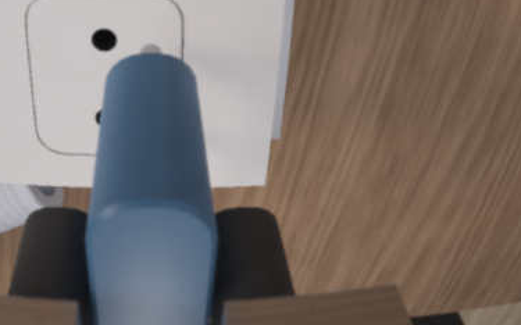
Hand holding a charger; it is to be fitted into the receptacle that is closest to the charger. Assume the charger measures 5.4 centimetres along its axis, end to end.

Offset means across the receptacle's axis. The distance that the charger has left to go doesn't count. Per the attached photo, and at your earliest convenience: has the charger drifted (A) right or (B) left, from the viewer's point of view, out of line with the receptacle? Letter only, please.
A
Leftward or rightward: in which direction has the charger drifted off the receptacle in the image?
Rightward
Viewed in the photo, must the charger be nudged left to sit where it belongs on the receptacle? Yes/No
Yes
